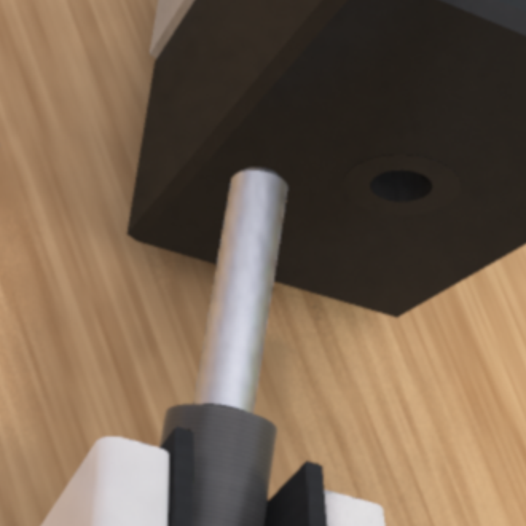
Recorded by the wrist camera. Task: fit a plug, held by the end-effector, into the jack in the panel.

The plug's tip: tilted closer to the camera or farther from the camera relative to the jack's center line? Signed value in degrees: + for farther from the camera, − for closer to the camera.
-1
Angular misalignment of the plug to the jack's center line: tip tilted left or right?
Right
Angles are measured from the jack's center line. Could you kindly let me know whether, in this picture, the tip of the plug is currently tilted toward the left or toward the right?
The tip is tilted toward the right.
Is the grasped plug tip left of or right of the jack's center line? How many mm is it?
Left, 10 mm
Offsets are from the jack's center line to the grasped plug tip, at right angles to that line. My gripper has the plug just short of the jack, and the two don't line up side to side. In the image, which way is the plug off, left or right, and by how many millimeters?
Left, 10 mm
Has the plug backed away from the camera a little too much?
No
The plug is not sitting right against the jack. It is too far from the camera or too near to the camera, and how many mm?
Too near to the camera, by 8 mm.
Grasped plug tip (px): (260, 177)
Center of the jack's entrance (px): (401, 185)
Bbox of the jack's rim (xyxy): [370, 169, 432, 201]
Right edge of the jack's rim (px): (432, 187)
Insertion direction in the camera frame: [0.12, -0.93, 0.34]
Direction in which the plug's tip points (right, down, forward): [0.16, -0.94, 0.31]
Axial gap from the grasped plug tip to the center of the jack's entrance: 5 mm
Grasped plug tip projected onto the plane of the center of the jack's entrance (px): (266, 122)
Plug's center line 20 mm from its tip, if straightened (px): (229, 451)
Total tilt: 3°
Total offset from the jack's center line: 13 mm
